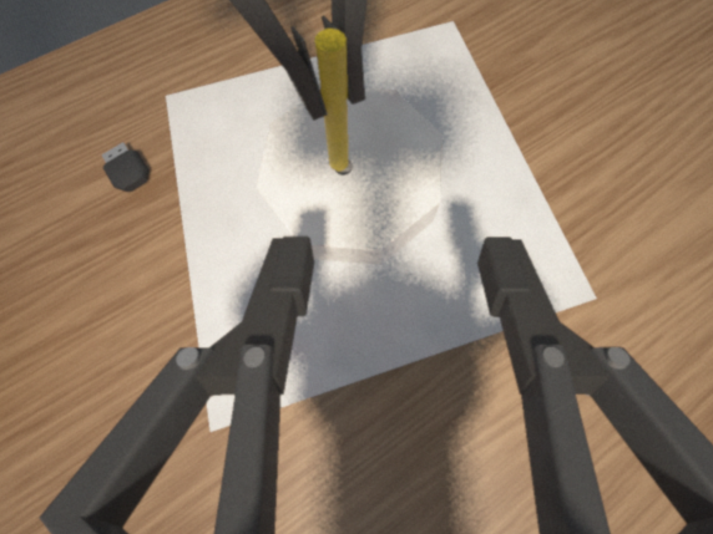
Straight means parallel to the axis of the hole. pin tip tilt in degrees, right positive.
-5
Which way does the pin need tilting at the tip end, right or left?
Right
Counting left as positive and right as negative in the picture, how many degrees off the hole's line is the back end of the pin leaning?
-5°
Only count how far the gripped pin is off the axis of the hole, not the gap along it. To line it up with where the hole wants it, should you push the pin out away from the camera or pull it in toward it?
Push out
